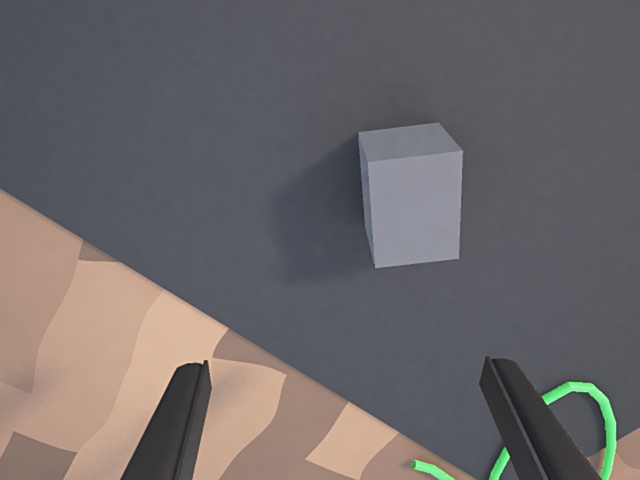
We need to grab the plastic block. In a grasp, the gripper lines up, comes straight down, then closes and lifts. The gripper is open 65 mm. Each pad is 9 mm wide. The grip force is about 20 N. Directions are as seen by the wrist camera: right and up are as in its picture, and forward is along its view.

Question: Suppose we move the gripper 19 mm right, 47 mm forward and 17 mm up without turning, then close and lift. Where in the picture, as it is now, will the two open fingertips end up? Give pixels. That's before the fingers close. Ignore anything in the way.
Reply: [299, 282] and [491, 280]

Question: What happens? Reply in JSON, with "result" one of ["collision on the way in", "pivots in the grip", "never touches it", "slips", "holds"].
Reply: {"result": "never touches it"}

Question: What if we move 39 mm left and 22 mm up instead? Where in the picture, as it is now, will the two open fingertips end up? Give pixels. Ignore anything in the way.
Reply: [43, 279] and [317, 276]

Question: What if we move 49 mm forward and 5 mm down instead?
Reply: [243, 346] and [433, 344]
